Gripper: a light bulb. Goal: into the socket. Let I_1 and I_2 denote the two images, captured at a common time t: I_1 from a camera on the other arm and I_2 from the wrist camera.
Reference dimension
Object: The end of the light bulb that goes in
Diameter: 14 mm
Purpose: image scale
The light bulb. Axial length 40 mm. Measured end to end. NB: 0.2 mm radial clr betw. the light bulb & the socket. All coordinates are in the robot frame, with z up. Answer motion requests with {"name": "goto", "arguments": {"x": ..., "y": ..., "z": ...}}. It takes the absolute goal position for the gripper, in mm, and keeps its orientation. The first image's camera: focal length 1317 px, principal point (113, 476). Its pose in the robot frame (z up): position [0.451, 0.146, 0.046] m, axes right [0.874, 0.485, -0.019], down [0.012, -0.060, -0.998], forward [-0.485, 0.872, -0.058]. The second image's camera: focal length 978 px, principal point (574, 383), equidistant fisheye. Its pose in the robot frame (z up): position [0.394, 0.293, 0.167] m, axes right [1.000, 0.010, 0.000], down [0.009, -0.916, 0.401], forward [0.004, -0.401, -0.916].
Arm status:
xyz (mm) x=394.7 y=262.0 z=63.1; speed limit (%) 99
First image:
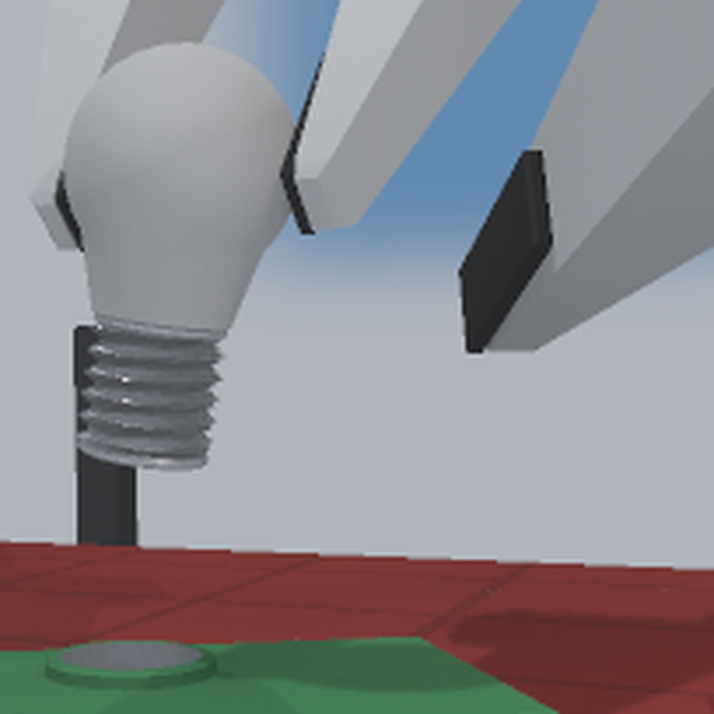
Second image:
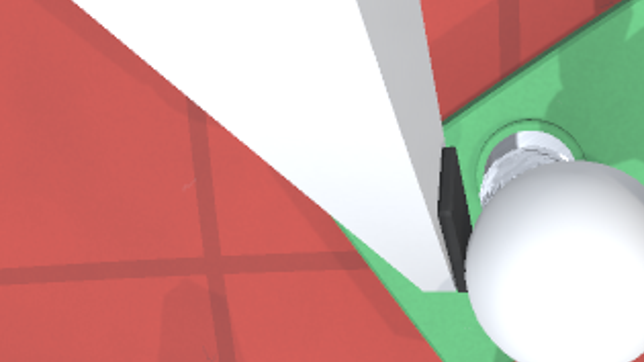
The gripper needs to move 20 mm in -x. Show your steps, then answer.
Now at x=394.7 y=262.0 z=63.1
Move by x=-20.0 y=0.0 z=0.0
x: 394.7 - 20.0 = 374.7
y: 262.0 + 0.0 = 262.0
z: 63.1 + 0.0 = 63.1
Answer: {"name": "goto", "arguments": {"x": 374.7, "y": 262.0, "z": 63.1}}
